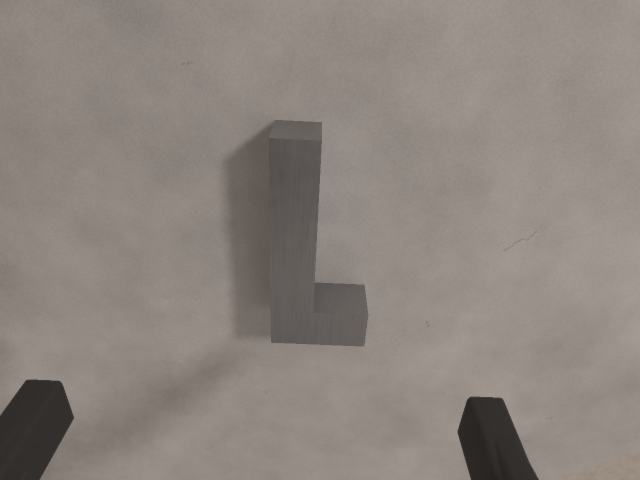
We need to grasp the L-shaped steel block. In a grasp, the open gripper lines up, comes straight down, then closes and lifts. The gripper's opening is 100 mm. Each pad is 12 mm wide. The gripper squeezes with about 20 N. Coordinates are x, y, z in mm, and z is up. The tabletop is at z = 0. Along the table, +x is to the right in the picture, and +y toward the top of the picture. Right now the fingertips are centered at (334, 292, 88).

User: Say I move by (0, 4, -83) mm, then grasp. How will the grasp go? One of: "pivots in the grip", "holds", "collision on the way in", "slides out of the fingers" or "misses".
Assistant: holds
